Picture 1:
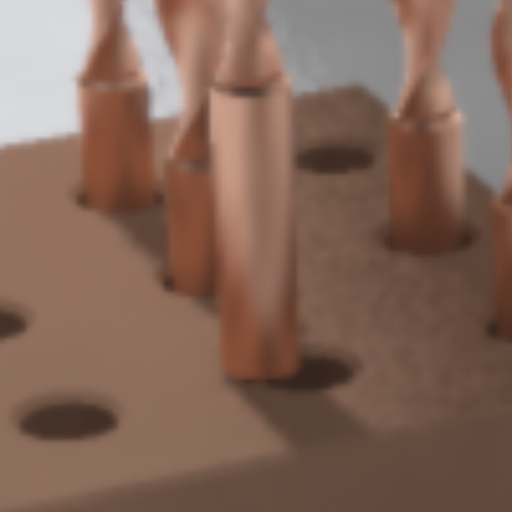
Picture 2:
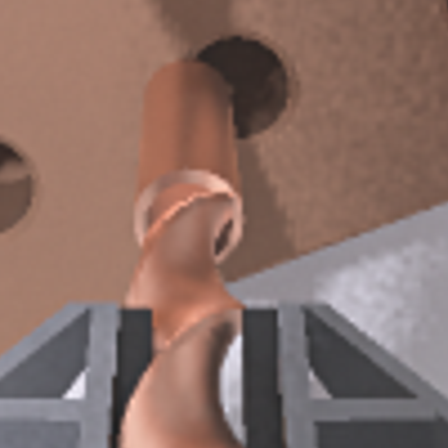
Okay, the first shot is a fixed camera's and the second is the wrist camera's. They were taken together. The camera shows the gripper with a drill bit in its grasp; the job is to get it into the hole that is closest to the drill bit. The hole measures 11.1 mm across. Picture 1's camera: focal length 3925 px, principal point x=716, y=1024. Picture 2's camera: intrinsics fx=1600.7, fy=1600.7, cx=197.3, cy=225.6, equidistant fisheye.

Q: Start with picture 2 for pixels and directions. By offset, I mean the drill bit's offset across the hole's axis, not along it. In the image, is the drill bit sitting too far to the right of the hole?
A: No
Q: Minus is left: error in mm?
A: -5.2 mm
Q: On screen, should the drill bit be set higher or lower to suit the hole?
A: higher
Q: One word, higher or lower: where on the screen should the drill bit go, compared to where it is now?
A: higher
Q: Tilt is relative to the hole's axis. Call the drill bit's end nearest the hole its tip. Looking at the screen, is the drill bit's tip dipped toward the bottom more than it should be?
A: No
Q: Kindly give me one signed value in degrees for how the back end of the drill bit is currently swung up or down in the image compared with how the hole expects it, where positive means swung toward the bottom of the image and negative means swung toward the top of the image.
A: +2°
